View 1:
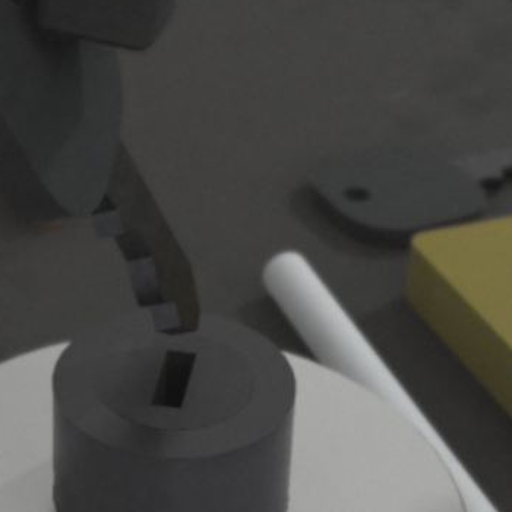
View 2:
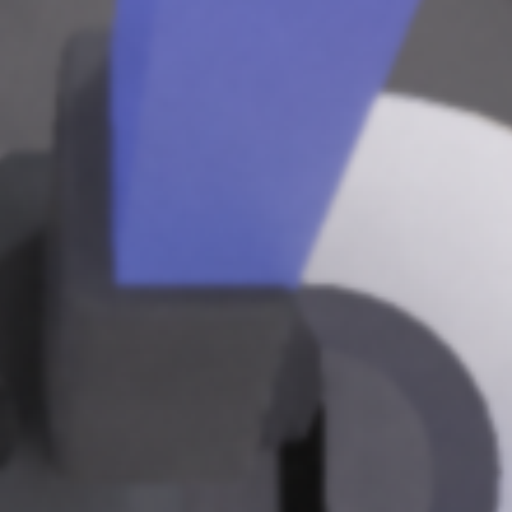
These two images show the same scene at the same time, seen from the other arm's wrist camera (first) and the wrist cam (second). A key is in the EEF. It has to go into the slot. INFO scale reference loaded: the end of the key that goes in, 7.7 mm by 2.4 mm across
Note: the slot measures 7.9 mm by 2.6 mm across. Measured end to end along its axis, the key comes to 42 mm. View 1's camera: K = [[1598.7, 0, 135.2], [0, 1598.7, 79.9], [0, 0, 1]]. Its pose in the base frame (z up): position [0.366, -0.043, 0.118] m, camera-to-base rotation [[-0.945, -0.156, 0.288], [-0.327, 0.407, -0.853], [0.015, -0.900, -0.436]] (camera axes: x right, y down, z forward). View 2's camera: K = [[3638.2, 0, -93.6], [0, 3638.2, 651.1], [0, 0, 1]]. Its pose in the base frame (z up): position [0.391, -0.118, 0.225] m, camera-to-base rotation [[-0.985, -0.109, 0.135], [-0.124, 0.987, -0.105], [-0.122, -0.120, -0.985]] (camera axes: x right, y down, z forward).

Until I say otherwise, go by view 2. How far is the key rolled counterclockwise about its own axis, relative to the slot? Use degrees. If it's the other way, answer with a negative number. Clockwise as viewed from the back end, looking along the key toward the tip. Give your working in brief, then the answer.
Across its tip, its midline runs from [299, 349] to [302, 393]
Matched to the slot, that would run from [299, 349] to [302, 393]
So it's rolled about 0°
Answer: 0
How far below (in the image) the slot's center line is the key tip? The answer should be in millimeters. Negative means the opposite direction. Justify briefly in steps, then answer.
Tip at [300, 371], slot at [301, 476]
Gap along the axis ≈ 2.2 mm
Pushed straight in, it lands at [301, 379]
Its miss has a component of 96.8 px up in the image
Scale that way ≈ 18.86 px/mm
Offset = 96.8 / 18.86 = 5.1 mm
Answer: -5.1
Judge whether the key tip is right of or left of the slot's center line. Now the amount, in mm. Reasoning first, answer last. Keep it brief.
Tip at [300, 371], slot at [301, 476]
Gap along the axis ≈ 2.2 mm
Pushed straight in, it lands at [301, 379]
Its miss has a component of 1.4 px right
Scale that way ≈ 19.25 px/mm
Offset = 1.4 / 19.25 = 0.1 mm
Answer: right, 0.1 mm
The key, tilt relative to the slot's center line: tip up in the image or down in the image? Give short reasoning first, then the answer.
Tip at [300, 371]
30 mm back along its center line: [41, 412]
If it were straight, that would be at [290, 236]
The difference has a component of 155.0 px down in the image
At about 22.27 px/mm, that's 155.0 / 22.27 = 7.0 mm
Its back end leans asin(7.0 / 30) = 13° that way, so its tip points up in the image
Answer: up
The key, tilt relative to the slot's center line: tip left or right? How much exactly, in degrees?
right, 22 degrees
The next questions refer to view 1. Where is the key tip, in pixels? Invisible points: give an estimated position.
[186, 323]
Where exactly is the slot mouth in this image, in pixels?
[174, 379]
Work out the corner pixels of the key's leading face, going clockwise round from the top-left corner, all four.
[175, 316], [200, 311], [197, 330], [172, 335]
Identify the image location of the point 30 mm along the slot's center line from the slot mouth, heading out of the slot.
[184, 58]
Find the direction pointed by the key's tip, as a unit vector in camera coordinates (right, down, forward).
[0.40, 0.75, 0.53]
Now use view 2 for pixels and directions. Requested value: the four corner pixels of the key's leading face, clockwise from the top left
[278, 350], [320, 347], [323, 392], [281, 394]
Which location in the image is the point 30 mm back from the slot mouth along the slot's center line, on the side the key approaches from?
[291, 362]
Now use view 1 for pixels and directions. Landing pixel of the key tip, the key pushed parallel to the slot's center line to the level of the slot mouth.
[185, 344]
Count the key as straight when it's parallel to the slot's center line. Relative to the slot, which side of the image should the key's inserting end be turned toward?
Left
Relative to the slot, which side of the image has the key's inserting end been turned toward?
Right
